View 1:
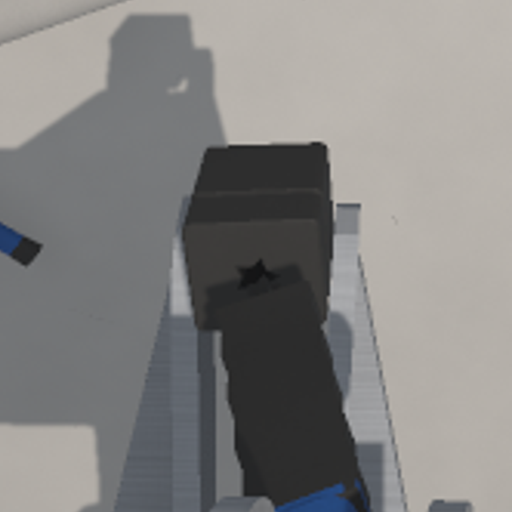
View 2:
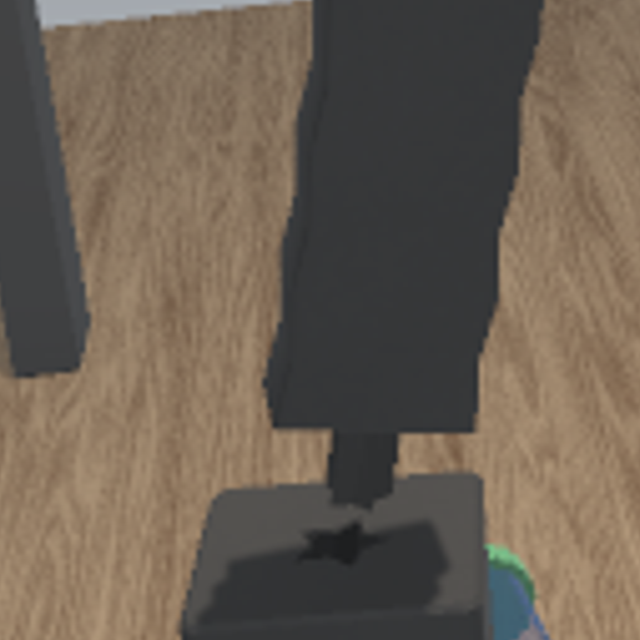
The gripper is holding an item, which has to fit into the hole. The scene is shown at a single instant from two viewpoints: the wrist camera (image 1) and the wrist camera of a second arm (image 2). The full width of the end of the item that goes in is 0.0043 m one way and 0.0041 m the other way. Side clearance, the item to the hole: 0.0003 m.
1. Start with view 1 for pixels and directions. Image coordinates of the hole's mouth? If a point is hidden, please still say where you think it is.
[256, 277]
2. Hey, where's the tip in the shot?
[263, 287]
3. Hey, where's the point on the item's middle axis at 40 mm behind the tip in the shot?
[305, 489]
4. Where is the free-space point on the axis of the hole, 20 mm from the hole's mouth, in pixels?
[239, 367]
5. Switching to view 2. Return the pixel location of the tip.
[356, 495]
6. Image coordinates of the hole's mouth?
[339, 542]
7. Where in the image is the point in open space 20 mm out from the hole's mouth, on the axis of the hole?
[312, 251]
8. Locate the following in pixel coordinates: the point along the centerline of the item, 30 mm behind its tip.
[420, 50]
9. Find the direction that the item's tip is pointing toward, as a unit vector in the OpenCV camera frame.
[-0.19, 0.93, 0.30]
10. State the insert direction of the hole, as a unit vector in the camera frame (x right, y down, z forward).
[0.02, 0.95, 0.32]
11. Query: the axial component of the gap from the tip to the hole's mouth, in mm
3.1 mm
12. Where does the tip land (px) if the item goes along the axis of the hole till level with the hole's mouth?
[360, 538]
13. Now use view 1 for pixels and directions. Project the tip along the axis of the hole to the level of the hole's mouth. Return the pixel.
[265, 275]
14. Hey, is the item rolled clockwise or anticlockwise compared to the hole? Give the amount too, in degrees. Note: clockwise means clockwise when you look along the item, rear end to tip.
Hard to tell from this view: somewhere between 8° clockwise and 20° anticlockwise. A closer look or another angle would help.
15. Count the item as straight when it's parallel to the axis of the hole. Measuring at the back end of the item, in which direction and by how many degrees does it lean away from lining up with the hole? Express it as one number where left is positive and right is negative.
-12°
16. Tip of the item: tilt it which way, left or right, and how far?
12° to the right
